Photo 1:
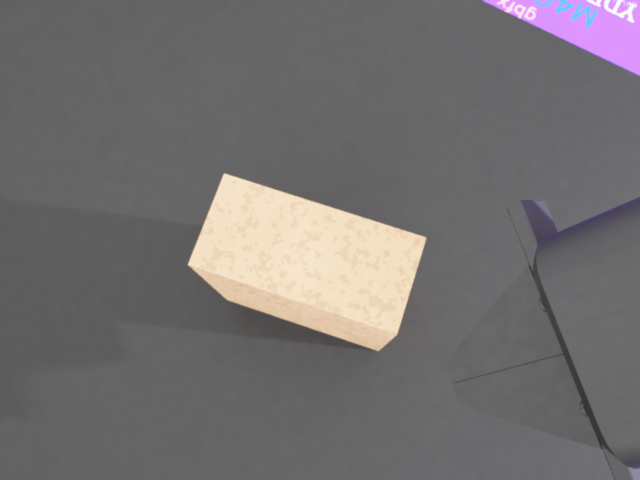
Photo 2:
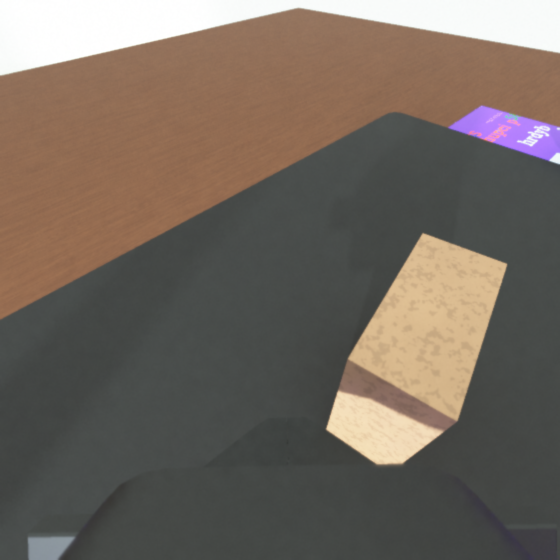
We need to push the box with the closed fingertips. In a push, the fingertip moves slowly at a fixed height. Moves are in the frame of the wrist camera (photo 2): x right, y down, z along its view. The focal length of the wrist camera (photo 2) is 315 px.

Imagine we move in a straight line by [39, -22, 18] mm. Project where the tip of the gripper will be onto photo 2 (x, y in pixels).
[375, 363]

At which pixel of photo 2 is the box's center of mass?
[405, 356]

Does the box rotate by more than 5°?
No.
